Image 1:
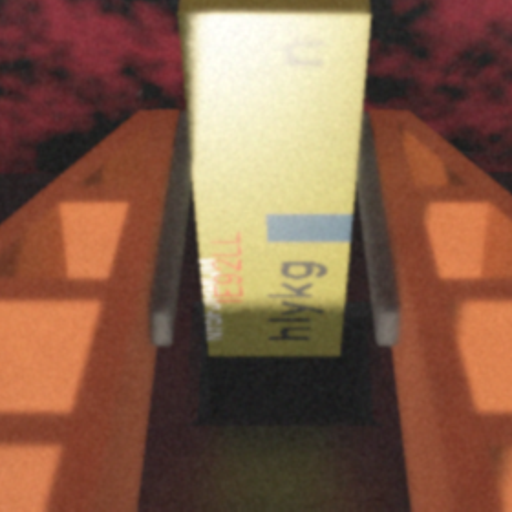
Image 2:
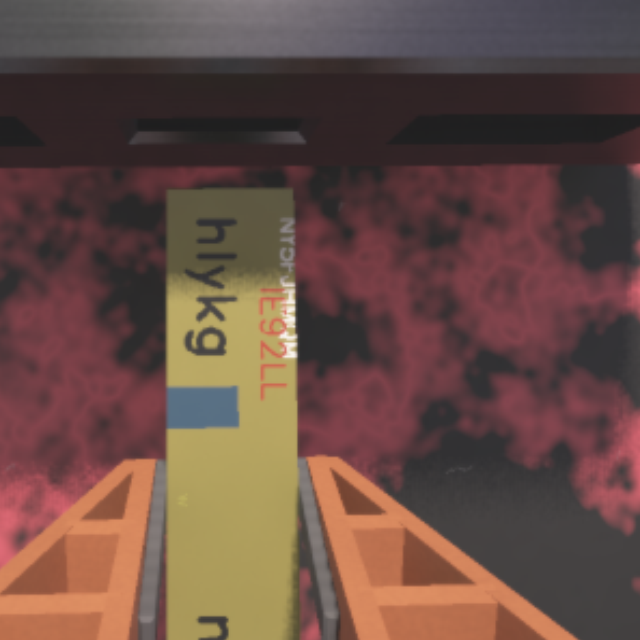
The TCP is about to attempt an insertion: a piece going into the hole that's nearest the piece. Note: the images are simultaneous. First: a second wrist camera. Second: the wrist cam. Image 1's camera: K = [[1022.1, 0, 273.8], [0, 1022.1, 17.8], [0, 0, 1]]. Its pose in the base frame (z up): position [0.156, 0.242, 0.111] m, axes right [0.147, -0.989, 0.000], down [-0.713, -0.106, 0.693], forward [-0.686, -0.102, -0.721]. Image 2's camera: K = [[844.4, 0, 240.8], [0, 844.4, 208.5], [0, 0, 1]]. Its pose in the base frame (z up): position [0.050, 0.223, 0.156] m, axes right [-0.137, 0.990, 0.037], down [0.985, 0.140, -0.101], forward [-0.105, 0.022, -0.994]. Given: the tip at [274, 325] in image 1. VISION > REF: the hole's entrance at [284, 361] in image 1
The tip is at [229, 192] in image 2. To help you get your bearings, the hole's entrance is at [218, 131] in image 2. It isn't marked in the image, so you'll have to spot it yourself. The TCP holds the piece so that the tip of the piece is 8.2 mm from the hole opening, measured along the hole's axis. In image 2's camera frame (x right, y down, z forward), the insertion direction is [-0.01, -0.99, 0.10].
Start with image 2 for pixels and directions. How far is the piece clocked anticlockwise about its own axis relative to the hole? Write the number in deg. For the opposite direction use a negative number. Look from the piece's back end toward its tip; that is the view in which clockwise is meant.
0
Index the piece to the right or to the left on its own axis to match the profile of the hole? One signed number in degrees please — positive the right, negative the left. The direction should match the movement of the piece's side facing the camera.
0
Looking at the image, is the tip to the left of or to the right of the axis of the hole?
right
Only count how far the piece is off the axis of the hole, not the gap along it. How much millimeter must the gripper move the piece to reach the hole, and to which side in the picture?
1.4 mm to the left
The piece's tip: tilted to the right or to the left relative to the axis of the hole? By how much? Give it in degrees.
0°
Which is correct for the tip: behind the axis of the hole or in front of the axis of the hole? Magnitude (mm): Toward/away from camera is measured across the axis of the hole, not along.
behind, 0.6 mm
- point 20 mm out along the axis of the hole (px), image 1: [285, 280]
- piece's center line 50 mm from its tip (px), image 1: [274, 59]
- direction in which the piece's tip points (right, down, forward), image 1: [0.00, 0.72, 0.69]
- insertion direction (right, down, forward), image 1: [0.00, 0.72, 0.69]
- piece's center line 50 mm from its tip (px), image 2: [232, 575]
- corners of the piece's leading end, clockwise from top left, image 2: [166, 188], [293, 188], [287, 195], [169, 196]
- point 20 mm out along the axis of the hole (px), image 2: [219, 279]
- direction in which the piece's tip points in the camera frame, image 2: [-0.01, -0.99, 0.10]
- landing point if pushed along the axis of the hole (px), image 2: [228, 132]
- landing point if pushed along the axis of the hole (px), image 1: [274, 356]
